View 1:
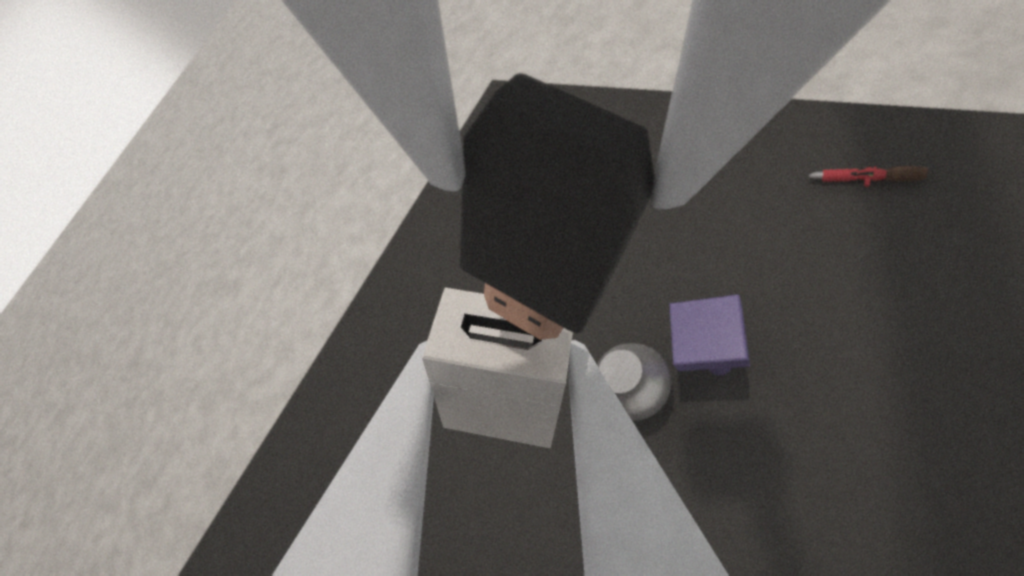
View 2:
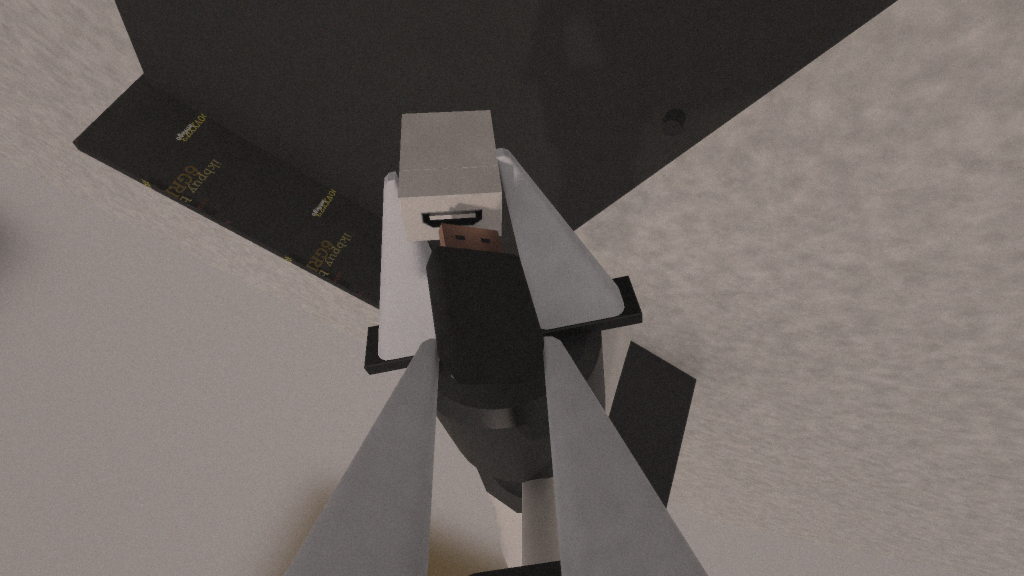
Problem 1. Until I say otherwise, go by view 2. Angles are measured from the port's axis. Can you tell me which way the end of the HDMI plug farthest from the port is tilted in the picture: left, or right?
Right
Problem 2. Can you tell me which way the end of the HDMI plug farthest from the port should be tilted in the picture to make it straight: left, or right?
Left
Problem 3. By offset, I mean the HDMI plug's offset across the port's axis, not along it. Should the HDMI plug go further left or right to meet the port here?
left
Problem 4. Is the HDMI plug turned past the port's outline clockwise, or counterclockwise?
clockwise
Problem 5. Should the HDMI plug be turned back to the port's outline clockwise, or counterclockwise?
counterclockwise
